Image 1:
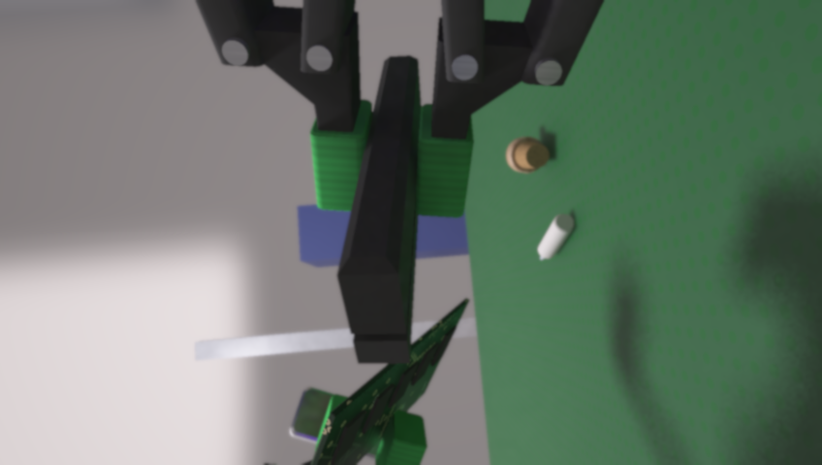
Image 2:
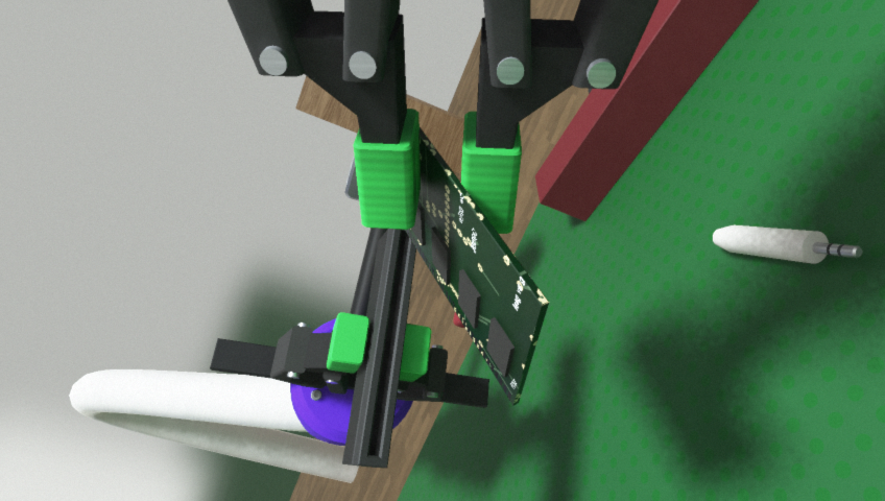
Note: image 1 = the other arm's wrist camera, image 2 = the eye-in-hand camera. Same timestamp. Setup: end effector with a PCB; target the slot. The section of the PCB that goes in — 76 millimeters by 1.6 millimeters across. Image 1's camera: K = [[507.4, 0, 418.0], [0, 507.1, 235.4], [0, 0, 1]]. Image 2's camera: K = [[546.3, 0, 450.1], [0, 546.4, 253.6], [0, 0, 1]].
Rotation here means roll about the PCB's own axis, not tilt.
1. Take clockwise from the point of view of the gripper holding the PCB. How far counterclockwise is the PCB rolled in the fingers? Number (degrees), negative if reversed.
+31
